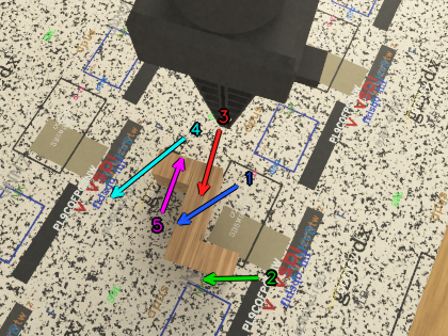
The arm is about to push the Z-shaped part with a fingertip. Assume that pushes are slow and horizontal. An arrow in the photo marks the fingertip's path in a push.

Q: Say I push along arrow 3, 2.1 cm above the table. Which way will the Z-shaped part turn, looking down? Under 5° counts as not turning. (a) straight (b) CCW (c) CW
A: a

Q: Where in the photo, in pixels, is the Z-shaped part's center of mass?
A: (195, 216)

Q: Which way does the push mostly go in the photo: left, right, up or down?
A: down

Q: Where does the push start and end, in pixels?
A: From (219, 130) to (201, 193)
